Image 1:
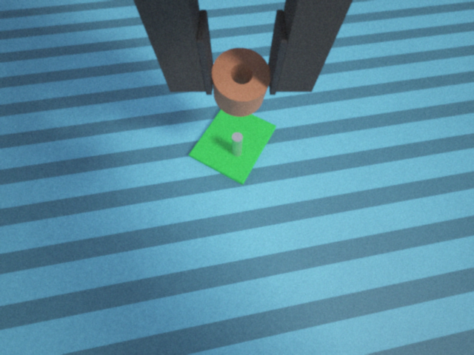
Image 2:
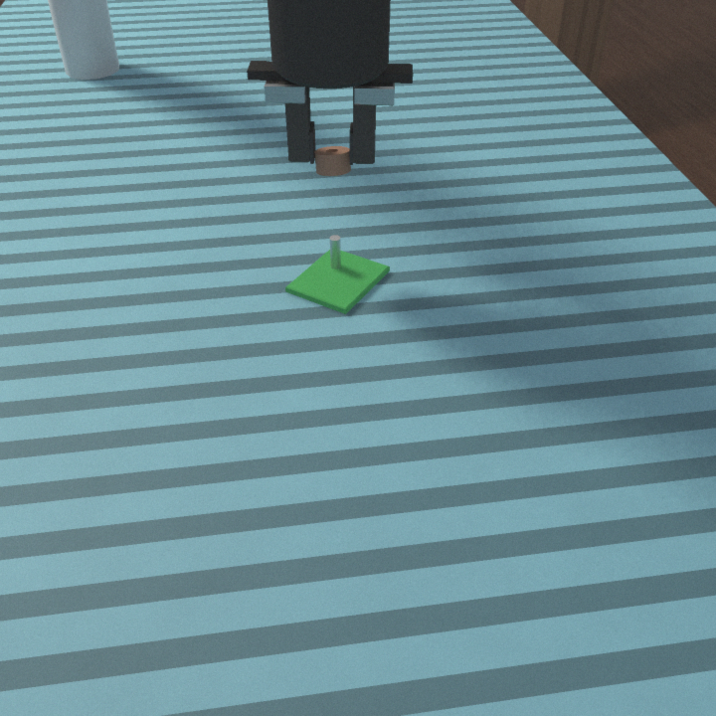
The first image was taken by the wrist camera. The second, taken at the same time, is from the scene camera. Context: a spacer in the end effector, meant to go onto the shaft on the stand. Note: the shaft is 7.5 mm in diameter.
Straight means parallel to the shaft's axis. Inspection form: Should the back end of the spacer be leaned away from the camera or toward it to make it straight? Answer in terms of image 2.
The back end should be leaned 11° toward the camera.

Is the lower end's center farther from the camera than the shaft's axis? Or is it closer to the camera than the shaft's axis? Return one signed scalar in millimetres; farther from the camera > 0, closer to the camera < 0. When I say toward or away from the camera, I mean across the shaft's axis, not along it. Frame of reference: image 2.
5.7

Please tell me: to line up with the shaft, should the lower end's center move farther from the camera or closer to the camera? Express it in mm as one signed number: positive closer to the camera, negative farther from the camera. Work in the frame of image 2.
5.7

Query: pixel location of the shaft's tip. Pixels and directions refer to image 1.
[237, 136]

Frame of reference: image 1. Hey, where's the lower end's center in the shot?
[238, 93]

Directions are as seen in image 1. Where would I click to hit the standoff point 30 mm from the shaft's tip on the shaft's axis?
[238, 108]

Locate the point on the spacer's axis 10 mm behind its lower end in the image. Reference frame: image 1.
[240, 79]

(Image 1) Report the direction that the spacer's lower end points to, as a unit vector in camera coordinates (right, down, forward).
[-0.07, 0.15, 0.99]

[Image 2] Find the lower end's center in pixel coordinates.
[333, 171]

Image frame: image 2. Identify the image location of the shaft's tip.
[335, 237]

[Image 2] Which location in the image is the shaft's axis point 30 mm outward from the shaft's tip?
[333, 199]

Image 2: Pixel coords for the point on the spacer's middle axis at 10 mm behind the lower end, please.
[332, 156]

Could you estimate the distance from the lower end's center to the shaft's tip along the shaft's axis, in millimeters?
47.5

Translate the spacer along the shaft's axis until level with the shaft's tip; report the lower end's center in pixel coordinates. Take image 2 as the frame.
[335, 233]

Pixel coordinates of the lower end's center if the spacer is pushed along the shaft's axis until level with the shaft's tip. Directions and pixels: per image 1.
[237, 144]

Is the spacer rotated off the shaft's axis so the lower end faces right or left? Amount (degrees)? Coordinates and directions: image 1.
4° left

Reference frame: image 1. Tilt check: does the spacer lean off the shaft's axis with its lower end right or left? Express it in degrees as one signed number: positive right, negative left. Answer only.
-4
